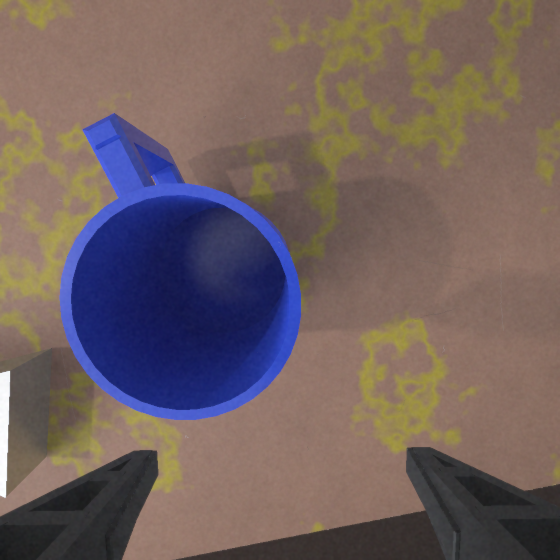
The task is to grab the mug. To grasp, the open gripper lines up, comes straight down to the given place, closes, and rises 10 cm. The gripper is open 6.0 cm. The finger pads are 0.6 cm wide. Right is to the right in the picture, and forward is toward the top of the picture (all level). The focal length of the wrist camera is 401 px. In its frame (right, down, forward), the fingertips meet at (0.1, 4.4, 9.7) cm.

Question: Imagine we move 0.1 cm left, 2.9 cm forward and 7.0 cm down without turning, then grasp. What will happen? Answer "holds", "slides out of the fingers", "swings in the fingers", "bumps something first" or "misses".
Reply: holds

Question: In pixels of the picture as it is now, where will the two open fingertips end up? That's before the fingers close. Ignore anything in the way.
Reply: (204, 295) and (353, 293)
